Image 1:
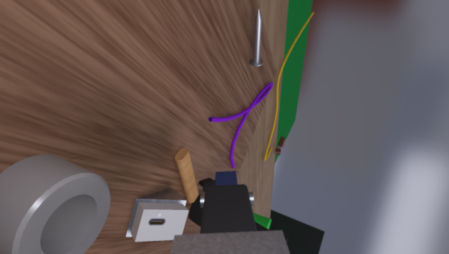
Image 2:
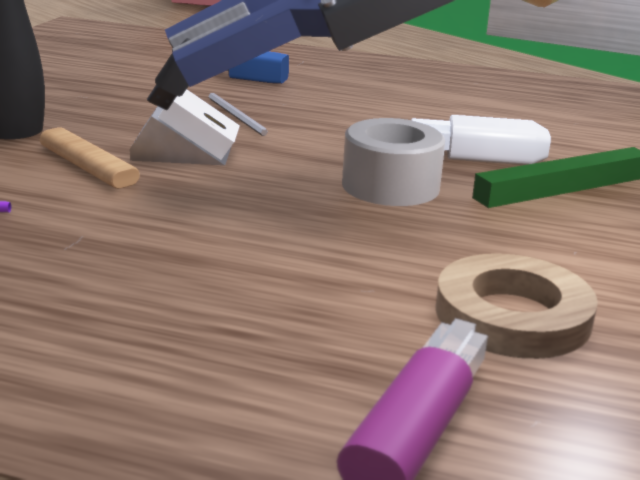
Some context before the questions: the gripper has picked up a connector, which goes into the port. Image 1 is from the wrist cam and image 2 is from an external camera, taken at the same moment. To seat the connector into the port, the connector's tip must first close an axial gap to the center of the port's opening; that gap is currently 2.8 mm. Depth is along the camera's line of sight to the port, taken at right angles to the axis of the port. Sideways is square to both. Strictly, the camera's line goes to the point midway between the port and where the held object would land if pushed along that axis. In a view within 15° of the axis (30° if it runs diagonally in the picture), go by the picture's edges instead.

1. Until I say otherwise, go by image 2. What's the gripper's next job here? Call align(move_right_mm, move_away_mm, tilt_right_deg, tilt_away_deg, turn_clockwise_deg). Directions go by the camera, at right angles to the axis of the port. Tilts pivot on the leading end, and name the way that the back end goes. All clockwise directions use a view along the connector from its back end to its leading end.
align(19.6, 27.4, 0, 1, 22)

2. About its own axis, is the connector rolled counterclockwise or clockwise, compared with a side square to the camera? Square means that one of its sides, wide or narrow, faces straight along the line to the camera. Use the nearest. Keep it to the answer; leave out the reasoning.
counterclockwise

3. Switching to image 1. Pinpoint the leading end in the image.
(204, 180)

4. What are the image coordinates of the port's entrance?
(157, 221)

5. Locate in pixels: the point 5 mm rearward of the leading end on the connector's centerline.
(208, 184)

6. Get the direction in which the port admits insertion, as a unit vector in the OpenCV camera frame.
[-0.54, -0.22, 0.81]

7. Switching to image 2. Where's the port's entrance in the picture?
(214, 121)

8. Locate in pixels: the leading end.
(157, 104)

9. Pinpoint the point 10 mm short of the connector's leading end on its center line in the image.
(172, 81)

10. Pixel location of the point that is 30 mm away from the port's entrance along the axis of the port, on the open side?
(260, 56)

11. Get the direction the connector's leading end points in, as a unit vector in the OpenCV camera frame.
[-0.59, 0.71, 0.39]

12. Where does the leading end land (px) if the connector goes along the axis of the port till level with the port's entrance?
(152, 111)

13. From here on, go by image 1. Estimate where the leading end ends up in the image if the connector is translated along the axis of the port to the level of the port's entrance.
(202, 179)

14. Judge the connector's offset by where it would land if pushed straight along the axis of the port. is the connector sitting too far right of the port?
yes

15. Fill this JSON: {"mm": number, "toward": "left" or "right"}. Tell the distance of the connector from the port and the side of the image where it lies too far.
{"mm": 33.7, "toward": "right"}
